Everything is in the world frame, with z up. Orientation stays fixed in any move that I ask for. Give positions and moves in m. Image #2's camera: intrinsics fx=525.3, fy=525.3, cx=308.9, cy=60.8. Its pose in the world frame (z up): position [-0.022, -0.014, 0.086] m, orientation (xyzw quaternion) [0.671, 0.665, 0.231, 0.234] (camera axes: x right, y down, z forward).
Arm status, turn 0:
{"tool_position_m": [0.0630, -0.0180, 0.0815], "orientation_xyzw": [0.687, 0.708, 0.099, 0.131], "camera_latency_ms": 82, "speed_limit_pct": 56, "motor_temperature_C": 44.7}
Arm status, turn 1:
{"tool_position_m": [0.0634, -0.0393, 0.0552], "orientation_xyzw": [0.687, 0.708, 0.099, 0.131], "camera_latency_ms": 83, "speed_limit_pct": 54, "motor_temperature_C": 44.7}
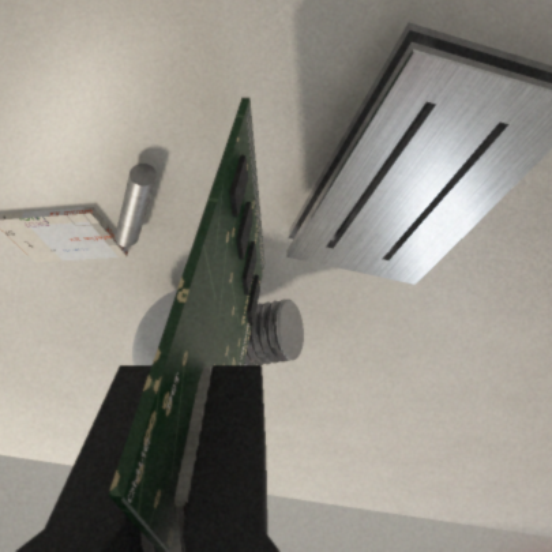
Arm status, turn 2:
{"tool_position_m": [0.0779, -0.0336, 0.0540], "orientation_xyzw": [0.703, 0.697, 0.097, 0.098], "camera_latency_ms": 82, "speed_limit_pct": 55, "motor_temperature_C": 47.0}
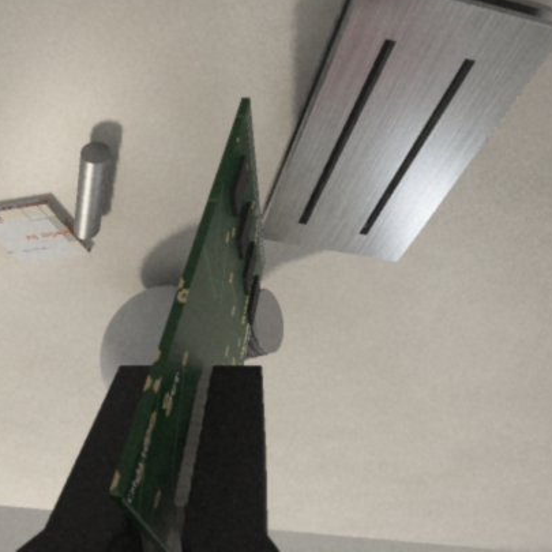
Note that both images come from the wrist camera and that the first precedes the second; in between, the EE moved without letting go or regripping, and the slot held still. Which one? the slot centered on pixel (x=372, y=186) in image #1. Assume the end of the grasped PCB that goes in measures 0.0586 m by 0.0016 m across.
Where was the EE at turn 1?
[0.0634, -0.0393, 0.0552]
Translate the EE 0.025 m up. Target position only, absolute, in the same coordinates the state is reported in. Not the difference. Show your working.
Now at [0.0779, -0.0336, 0.0540]
Move by [0.0000, 0.0000, 0.0250]
x: 0.0779 + 0.0000 = 0.0779
y: -0.0336 + 0.0000 = -0.0336
z: 0.0540 + 0.0250 = 0.0790
Answer: [0.0779, -0.0336, 0.0790]
